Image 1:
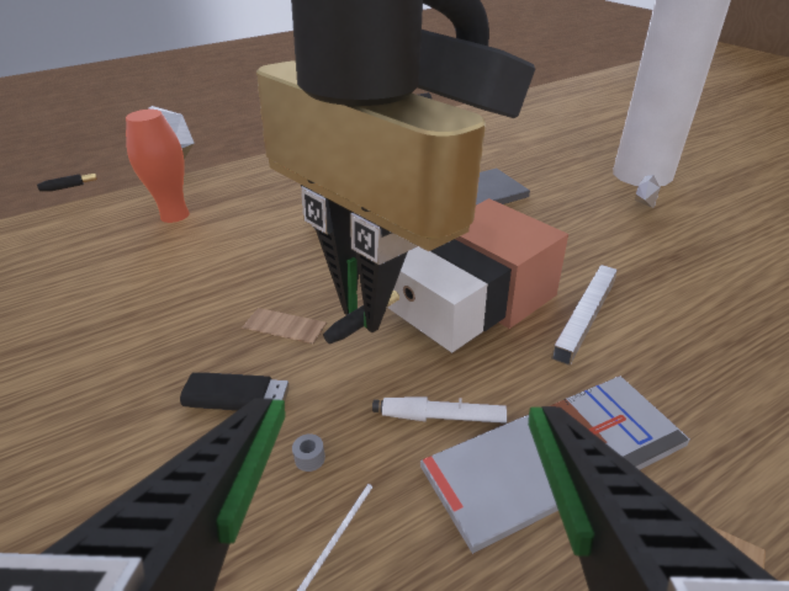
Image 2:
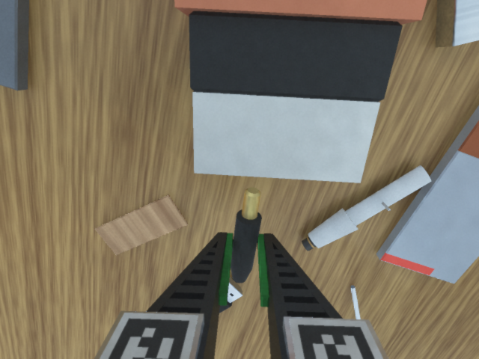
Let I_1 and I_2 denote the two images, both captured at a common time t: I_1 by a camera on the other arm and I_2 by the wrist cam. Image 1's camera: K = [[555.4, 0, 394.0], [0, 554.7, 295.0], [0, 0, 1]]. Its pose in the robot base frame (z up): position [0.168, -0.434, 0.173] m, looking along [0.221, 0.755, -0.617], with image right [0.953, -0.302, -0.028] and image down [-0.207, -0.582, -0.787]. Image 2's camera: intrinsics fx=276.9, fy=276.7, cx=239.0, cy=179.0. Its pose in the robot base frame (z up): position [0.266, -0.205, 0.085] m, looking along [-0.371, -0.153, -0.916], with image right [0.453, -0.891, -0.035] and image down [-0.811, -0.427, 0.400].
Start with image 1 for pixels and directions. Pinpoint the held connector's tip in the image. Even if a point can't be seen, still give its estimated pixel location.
[397, 294]
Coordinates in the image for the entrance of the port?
[409, 293]
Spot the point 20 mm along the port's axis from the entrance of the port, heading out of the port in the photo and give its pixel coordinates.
[379, 310]
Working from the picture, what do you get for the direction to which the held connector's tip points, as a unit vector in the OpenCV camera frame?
[0.78, -0.49, 0.40]
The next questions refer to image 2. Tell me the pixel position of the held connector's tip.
[253, 190]
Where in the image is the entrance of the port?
[254, 163]
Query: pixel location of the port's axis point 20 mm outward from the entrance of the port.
[250, 215]
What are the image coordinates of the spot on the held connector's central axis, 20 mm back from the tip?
[246, 235]
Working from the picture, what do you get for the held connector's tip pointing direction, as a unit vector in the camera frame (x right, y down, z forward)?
[0.11, -0.86, -0.51]
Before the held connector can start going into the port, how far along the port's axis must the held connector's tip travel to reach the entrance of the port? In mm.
8 mm
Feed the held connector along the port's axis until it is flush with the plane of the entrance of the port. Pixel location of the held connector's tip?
[255, 167]
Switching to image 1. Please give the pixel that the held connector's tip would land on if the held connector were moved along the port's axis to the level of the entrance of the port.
[409, 287]
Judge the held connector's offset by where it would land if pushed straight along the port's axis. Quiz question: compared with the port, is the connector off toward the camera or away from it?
Toward it
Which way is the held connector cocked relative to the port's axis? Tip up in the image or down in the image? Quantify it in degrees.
Up, 2 degrees
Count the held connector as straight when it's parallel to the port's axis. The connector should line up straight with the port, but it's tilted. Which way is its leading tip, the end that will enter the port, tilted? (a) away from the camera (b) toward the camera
b
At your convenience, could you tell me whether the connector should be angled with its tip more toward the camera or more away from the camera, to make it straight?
Away
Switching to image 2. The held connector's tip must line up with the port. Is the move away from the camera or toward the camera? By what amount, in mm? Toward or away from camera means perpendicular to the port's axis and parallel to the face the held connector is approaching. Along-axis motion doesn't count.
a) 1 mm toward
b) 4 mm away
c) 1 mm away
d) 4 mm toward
b
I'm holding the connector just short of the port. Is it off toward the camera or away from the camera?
It's off toward the camera.
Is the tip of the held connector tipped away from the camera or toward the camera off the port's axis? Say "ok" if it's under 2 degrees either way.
Toward
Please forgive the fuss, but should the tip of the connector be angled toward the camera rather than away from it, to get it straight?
No
